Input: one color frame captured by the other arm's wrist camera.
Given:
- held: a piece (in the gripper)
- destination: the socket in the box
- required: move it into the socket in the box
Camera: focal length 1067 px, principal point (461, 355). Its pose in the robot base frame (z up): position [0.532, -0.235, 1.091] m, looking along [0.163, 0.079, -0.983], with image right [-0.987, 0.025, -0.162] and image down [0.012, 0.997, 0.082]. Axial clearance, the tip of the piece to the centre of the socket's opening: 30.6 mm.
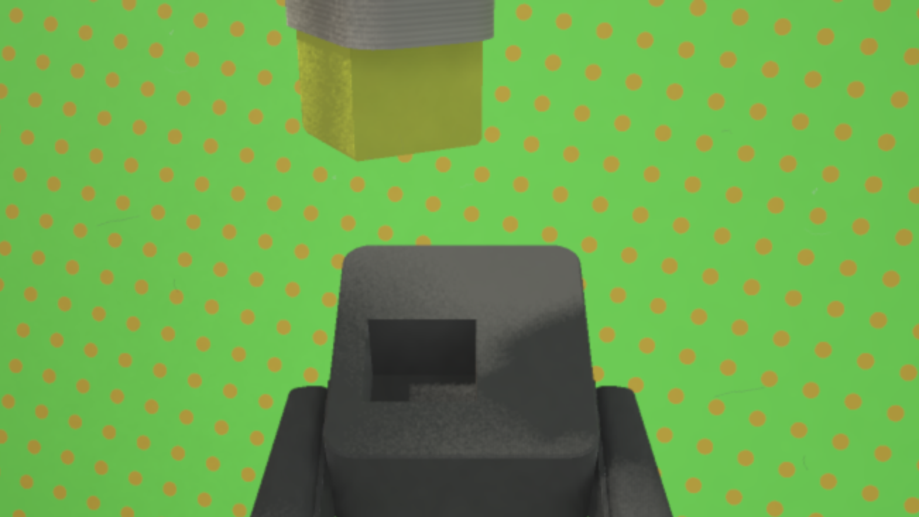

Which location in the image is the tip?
(390, 138)

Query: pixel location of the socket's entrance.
(420, 359)

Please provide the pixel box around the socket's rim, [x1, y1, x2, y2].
[360, 319, 477, 402]

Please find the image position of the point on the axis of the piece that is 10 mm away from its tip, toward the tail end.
(387, 29)

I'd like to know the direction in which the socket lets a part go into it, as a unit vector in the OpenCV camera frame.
[0.00, 0.68, 0.73]

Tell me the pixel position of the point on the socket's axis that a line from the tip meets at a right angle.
(411, 139)

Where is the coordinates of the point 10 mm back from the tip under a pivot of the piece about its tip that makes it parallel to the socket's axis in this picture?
(385, 44)

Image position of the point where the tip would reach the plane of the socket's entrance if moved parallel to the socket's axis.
(403, 358)

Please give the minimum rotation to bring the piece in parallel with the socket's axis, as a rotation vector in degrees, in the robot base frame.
[-22, 0, -4]

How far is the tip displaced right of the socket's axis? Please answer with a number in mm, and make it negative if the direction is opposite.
-2.0

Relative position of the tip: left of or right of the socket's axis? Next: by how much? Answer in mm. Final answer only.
Left, 2.0 mm

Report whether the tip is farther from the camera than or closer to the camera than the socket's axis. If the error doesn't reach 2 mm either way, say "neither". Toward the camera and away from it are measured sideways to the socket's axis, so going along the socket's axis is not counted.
neither

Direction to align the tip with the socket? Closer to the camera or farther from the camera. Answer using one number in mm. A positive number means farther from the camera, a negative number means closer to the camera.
-0.3

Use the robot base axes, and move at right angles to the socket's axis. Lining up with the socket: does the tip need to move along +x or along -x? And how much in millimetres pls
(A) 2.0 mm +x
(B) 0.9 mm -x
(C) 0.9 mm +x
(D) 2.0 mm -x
D

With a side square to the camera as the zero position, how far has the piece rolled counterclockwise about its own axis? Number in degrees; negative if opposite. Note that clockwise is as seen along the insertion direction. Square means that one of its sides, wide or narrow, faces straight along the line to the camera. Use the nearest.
25

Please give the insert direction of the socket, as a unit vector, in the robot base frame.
[0.13, 0.74, -0.66]

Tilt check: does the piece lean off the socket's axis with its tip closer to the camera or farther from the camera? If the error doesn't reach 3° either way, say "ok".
Closer

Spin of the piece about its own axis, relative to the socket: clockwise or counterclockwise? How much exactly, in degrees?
Counterclockwise, 28°

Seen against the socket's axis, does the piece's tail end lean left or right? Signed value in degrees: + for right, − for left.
1
